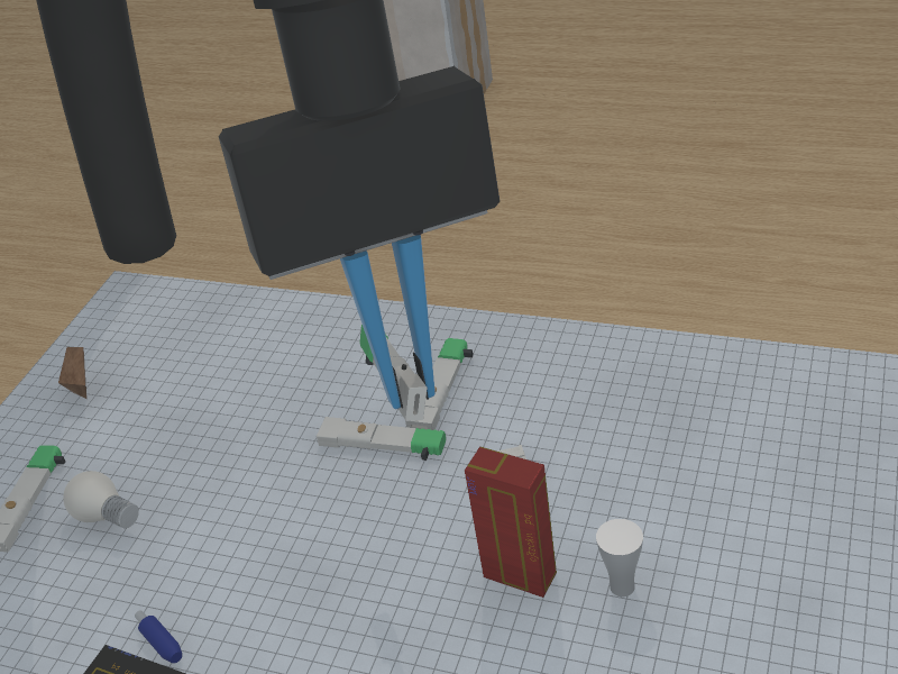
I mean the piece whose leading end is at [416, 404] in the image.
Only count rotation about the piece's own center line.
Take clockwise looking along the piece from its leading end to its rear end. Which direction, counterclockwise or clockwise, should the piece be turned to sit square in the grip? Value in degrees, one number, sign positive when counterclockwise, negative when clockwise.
17
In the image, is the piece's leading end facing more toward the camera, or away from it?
toward
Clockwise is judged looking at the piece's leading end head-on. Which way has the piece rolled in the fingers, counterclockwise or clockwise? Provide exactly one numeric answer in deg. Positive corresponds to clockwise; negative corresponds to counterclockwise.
17
